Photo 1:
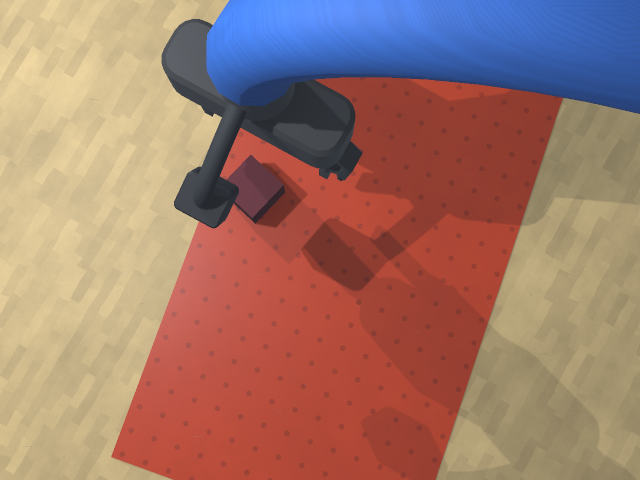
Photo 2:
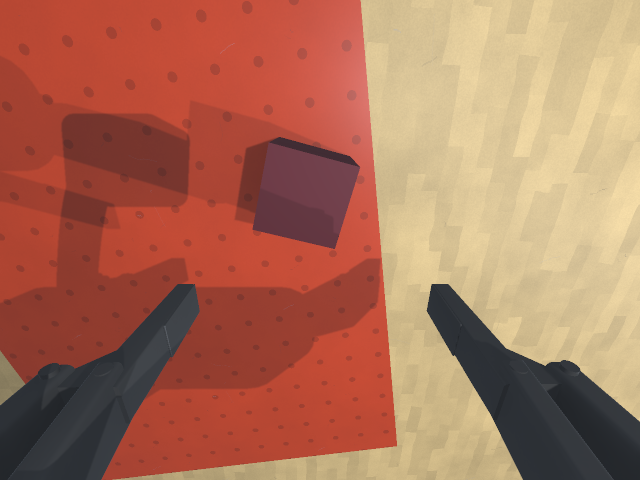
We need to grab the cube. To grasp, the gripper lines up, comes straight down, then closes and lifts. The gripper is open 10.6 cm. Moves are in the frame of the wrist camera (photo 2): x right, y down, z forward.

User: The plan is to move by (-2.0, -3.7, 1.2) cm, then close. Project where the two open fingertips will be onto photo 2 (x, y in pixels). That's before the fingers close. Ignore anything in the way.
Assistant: (167, 218) and (379, 219)

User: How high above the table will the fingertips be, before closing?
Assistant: 2.9 cm

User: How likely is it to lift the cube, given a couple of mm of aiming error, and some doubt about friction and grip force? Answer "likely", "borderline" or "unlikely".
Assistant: likely
